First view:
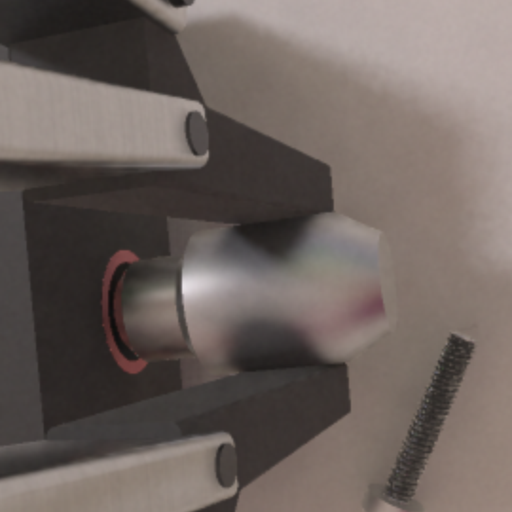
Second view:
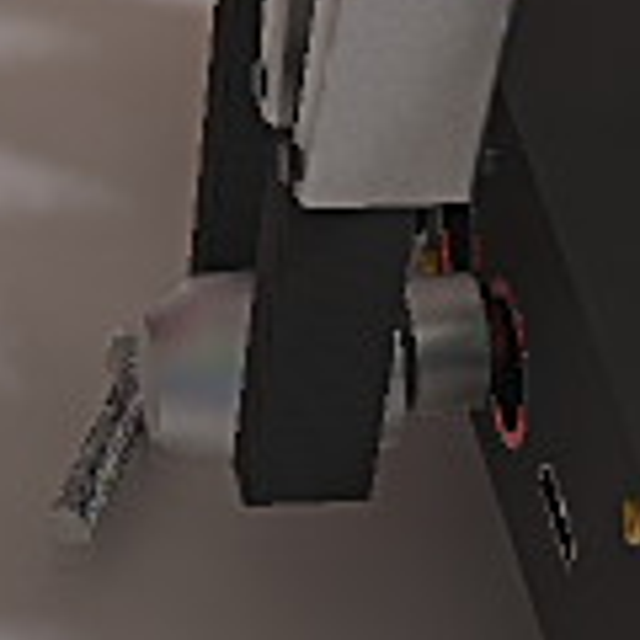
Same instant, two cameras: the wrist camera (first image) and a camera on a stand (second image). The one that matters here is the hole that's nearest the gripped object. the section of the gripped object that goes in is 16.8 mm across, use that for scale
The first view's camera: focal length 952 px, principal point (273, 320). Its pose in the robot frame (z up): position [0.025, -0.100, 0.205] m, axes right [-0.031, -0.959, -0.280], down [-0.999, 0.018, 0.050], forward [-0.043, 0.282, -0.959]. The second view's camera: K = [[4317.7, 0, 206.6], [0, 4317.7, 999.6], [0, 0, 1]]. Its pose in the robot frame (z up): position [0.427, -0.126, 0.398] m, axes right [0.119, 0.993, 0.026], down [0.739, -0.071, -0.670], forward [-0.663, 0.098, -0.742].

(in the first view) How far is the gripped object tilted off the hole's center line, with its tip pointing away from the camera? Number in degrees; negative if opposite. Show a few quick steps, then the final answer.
Tip at (129, 312)
30 mm back along its center line: (305, 291)
If it were straight, that would be at (305, 297)
The difference has a component of 0.6 px away from the camera
At about 1.59 px/mm, that's 0.6 / 1.59 = 0.4 mm
Its back end leans asin(0.4 / 30) = 1° that way, so its tip points toward the camera
=> -1

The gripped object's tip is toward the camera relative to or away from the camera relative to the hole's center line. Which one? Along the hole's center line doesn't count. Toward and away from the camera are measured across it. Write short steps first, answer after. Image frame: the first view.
The first view: tip at (129, 312), hole at (130, 311)
The second view: tip at (492, 336), hole at (506, 364)
Let g be the gap along the axis, d the offset away from the first view's camera, and s the offset downward in the first view
s ≈ 0.2 mm
In the first view it looks -0.1 mm out along the axis: 0.91 g + 0.42 d = -0.1
In the second view it looks -3.5 mm across the axis (down is positive): 0.76 d - 0.65 s = -3.5
Solving: g = 1.9 mm, d = -4.4 mm
=> toward

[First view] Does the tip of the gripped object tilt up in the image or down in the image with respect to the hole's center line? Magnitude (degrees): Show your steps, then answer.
Tip at (129, 312)
30 mm back along its center line: (305, 291)
If it were straight, that would be at (305, 297)
The difference has a component of 6.4 px up in the image
At about 6.41 px/mm, that's 6.4 / 6.41 = 1.0 mm
Its back end leans asin(1.0 / 30) = 2° that way, so its tip points down in the image
=> 2 degrees down
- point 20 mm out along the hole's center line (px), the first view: (241, 302)
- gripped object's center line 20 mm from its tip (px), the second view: (333, 356)
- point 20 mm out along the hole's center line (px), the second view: (346, 379)
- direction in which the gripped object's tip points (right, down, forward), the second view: [0.98, -0.15, 0.15]
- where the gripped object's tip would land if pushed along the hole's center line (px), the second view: (508, 334)
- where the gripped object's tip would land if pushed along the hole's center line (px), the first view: (118, 313)
